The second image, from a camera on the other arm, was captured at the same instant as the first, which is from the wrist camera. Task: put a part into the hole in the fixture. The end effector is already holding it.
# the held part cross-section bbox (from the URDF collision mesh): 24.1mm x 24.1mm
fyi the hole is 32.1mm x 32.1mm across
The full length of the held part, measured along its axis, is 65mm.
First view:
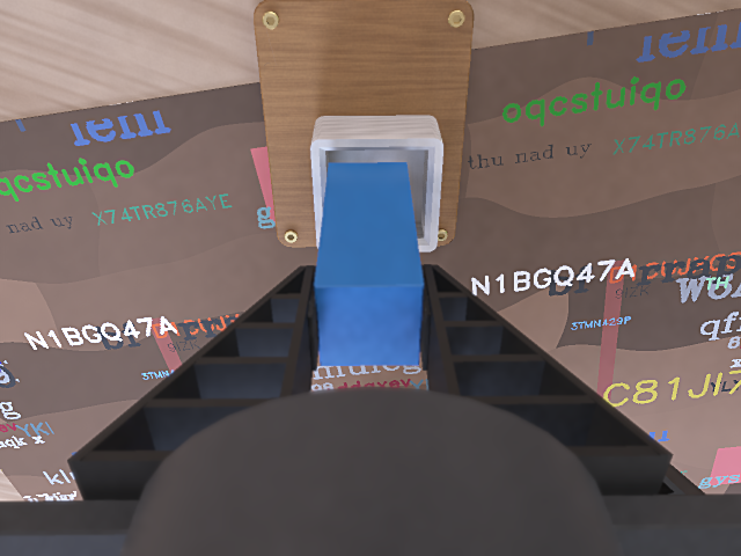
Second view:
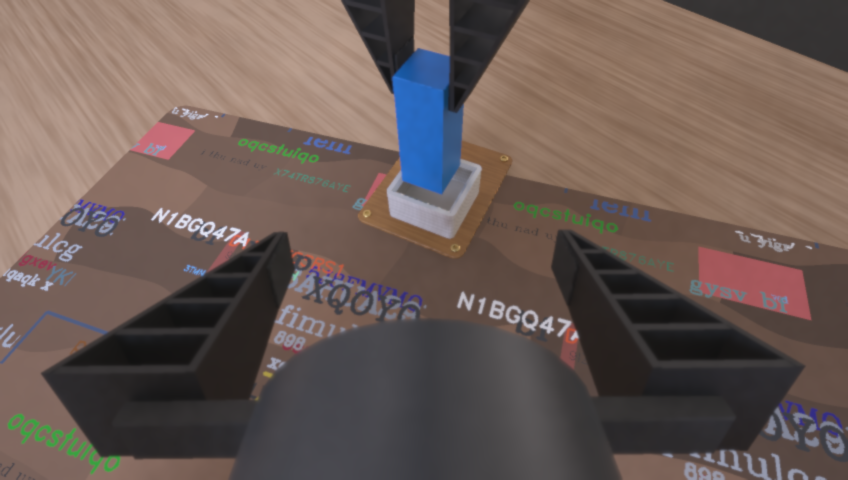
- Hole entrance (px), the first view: (377, 199)
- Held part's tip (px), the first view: (368, 197)
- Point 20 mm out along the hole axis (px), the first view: (378, 230)
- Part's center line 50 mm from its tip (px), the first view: (368, 289)
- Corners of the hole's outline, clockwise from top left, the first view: (325, 153), (429, 152), (424, 241), (329, 241)
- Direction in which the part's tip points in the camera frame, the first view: [-0.01, -0.57, 0.82]
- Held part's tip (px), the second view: (431, 173)
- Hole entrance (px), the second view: (434, 179)
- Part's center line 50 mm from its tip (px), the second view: (430, 97)
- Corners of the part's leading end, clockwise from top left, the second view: (421, 152), (460, 165), (441, 195), (402, 180)
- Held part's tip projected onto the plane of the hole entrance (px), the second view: (431, 175)
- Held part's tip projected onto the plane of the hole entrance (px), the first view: (367, 194)
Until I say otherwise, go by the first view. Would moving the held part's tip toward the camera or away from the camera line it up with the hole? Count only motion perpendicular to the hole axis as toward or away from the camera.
Away
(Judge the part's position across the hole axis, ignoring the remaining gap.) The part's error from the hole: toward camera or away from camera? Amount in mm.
Toward camera, 1.7 mm.
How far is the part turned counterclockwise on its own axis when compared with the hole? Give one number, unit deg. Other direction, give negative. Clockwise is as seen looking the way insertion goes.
0
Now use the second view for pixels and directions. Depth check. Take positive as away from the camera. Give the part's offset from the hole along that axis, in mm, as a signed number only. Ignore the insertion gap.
+2.8
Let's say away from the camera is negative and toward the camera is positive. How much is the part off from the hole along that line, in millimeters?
-2.8 mm
